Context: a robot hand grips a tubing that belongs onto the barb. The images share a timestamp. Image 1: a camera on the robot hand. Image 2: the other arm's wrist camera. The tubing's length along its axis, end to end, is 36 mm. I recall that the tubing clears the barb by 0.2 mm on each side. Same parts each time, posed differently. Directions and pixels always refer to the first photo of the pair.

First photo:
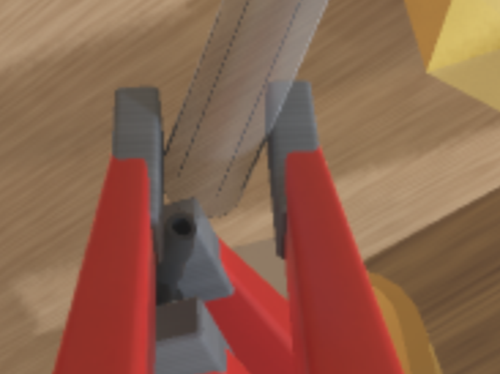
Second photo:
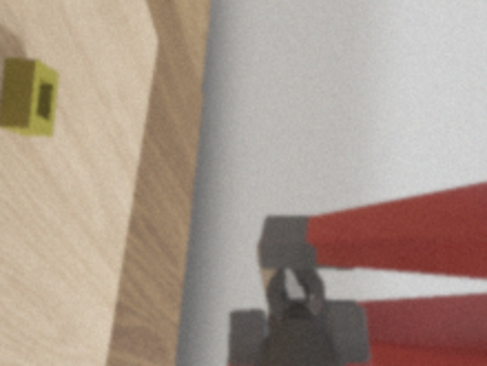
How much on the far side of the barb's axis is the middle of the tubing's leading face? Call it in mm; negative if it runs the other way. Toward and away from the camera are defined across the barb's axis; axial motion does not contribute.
0.0
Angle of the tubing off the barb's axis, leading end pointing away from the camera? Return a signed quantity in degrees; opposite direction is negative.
-5.4
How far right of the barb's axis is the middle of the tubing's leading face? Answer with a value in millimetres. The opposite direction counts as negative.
0.0
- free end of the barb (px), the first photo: [181, 226]

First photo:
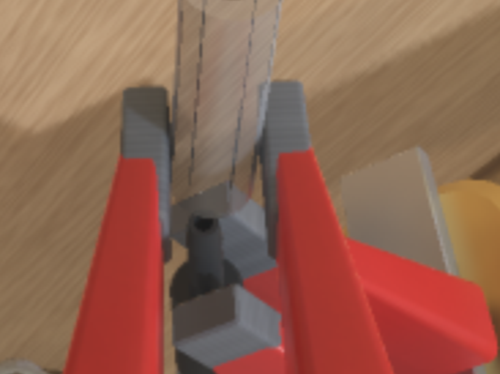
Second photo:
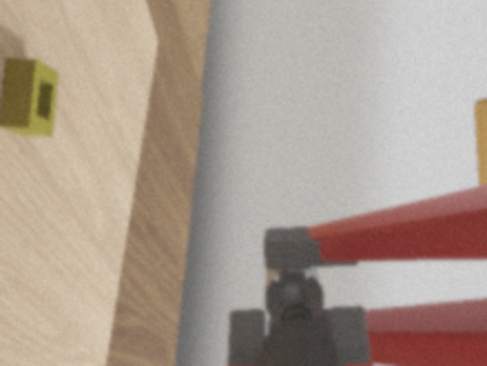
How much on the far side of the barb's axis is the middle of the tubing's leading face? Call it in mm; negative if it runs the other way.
0.3
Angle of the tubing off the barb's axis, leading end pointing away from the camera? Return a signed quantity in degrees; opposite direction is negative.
-0.8
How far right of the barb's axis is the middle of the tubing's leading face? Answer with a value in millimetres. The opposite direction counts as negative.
1.3
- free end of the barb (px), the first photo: [203, 222]

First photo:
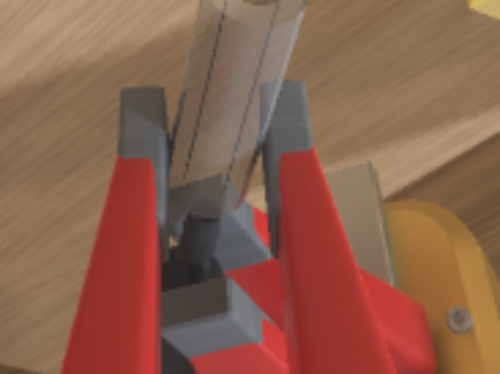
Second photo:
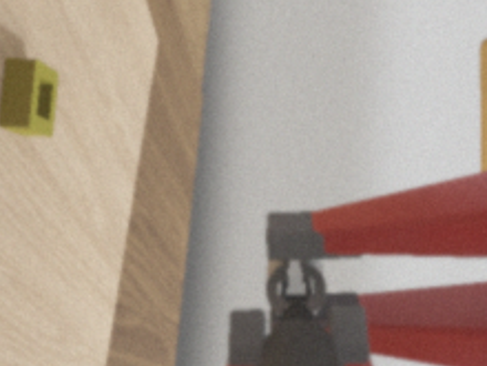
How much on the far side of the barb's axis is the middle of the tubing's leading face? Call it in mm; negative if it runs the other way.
-0.3
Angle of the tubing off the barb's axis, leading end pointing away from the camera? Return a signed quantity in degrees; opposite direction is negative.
-0.1
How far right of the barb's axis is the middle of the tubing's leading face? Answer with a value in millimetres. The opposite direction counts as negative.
-1.0
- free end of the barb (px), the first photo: [205, 211]

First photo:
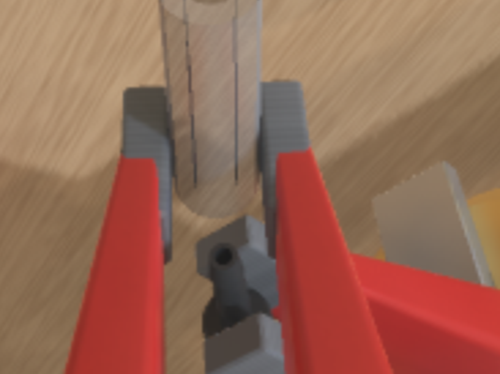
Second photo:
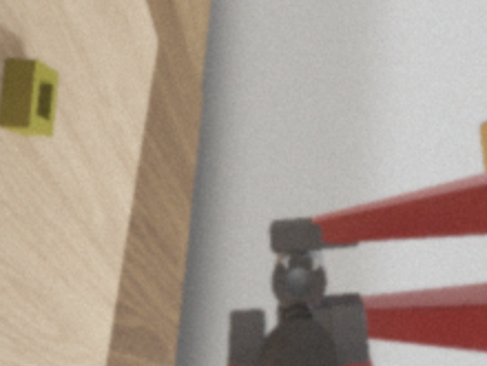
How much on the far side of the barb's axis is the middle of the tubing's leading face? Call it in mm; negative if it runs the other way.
-0.8
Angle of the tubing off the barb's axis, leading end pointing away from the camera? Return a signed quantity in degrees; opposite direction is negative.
2.4
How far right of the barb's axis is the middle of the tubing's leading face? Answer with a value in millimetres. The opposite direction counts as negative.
1.2
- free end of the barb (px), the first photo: [223, 256]

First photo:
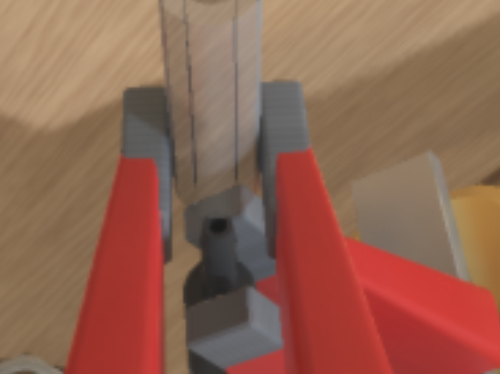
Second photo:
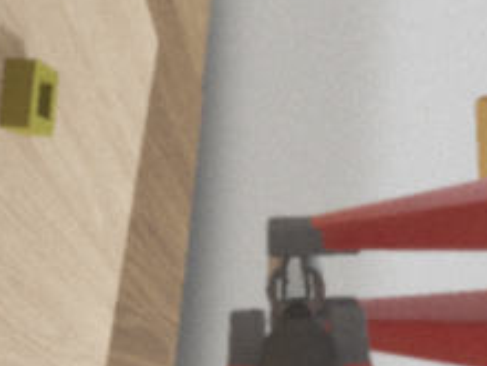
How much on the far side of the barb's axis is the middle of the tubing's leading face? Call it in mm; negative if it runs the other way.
0.0
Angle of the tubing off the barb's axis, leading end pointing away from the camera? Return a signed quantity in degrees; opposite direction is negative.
0.0
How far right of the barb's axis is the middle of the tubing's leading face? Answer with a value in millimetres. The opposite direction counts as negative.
0.0
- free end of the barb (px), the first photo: [217, 224]

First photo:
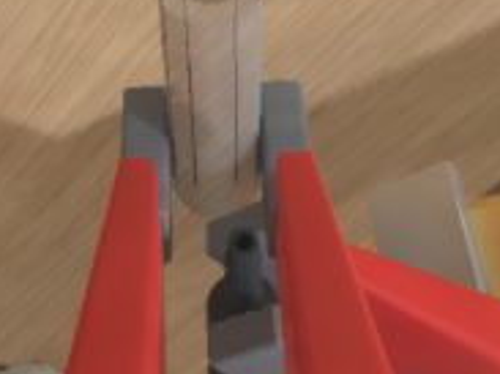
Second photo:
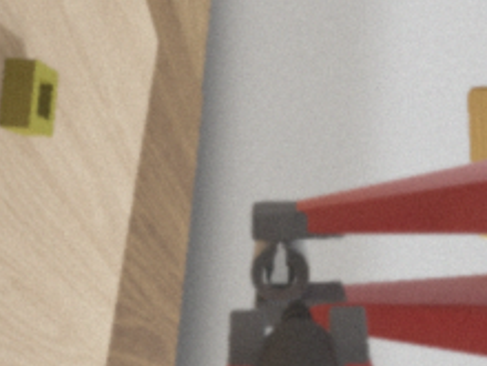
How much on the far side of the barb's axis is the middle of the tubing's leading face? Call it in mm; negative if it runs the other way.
2.7
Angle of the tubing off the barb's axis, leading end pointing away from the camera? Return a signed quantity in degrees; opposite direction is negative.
0.0
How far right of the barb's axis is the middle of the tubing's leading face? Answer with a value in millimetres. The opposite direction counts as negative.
-3.4
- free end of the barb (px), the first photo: [243, 241]
